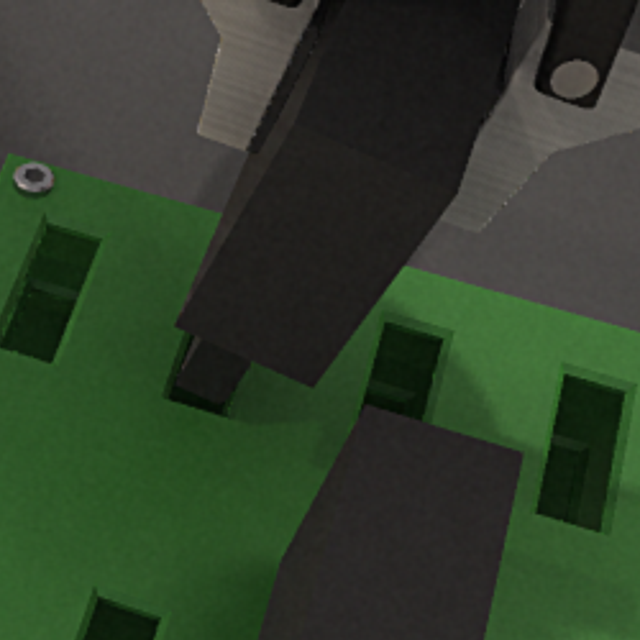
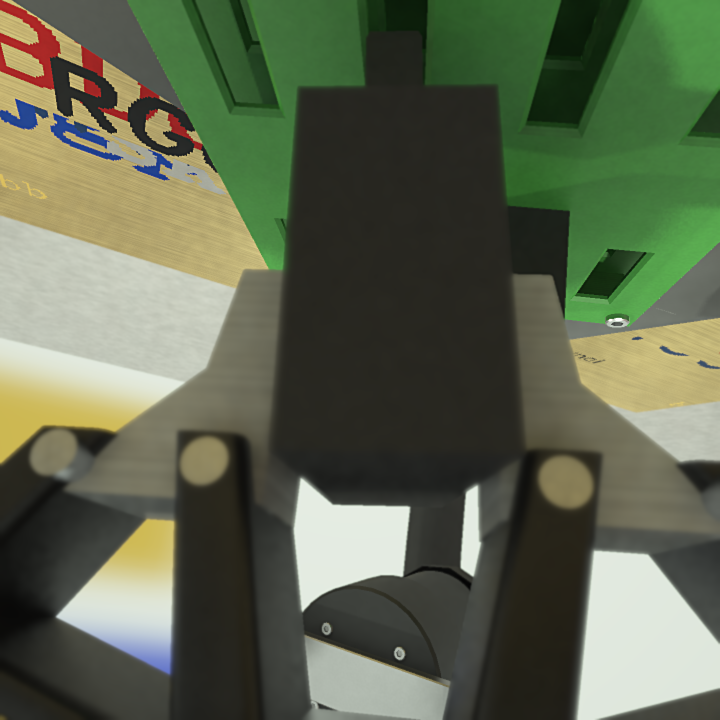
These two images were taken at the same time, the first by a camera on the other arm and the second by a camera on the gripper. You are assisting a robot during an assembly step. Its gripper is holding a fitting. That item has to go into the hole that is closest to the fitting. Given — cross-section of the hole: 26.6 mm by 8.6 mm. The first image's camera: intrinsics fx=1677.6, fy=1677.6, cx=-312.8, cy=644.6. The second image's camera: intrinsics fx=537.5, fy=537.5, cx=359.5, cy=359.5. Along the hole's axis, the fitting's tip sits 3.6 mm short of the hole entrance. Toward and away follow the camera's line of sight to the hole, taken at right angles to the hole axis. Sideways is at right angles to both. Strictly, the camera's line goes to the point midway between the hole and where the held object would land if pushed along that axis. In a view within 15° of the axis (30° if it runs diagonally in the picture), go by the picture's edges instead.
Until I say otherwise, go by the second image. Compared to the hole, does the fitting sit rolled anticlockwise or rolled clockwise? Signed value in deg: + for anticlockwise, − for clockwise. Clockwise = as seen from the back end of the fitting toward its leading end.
-3

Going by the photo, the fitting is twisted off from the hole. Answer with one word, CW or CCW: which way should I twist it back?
CCW

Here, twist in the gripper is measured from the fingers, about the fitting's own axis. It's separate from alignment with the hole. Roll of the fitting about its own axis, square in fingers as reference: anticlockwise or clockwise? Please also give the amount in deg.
3 degrees clockwise

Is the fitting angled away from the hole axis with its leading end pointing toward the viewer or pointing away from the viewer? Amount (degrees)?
3 degrees away

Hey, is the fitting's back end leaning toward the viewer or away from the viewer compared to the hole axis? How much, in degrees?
3 degrees toward

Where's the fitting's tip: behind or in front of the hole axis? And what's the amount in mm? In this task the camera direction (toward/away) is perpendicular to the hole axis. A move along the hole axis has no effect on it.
3.9 mm behind

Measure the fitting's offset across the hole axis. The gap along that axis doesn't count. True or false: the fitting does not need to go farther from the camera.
True

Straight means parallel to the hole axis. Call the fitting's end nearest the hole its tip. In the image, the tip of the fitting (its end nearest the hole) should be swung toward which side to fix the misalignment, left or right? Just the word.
right
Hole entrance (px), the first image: (221, 337)
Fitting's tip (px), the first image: (219, 339)
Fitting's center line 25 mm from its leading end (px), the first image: (296, 219)
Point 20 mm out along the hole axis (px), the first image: (260, 240)
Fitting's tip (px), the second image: (392, 96)
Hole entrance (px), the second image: (396, 58)
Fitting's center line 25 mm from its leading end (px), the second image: (391, 236)
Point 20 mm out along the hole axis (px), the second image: (377, 169)
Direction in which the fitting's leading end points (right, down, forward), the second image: [0.02, -0.94, 0.33]
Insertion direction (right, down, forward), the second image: [0.16, -0.94, 0.29]
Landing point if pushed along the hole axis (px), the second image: (395, 78)
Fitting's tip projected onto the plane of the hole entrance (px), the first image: (212, 356)
